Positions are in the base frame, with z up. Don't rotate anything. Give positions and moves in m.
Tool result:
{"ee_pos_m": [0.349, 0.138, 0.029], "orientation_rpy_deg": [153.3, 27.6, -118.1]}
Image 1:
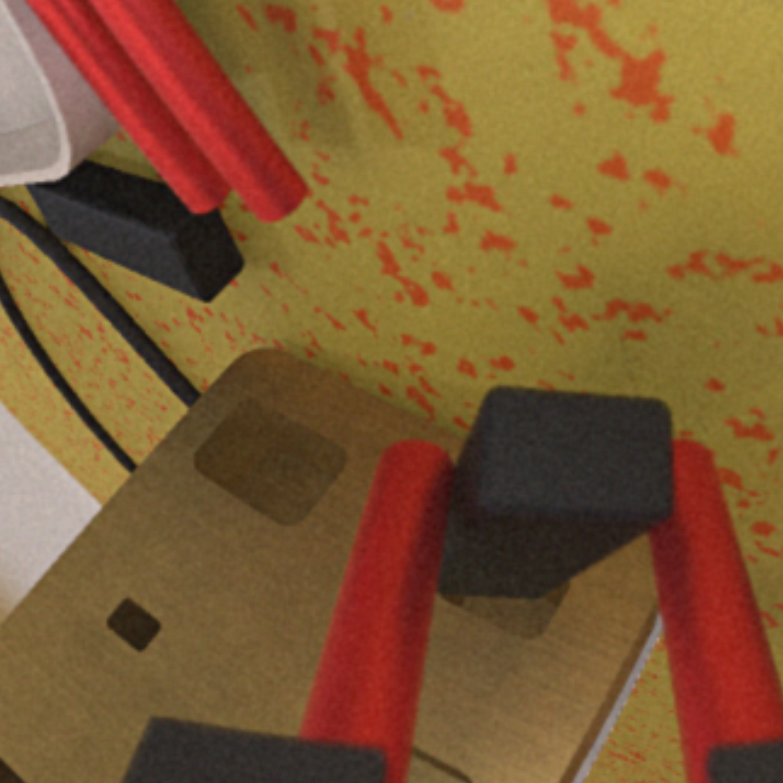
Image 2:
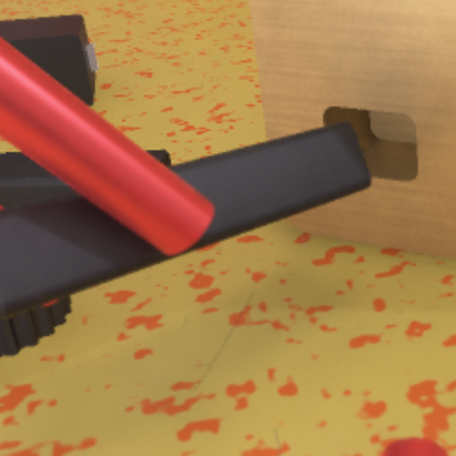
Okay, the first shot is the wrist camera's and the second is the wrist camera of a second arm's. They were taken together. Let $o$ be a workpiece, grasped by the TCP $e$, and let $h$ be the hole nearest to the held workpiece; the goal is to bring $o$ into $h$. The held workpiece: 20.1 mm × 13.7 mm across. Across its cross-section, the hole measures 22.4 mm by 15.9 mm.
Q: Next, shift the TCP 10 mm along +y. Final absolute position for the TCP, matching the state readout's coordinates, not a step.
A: [0.349, 0.148, 0.029]
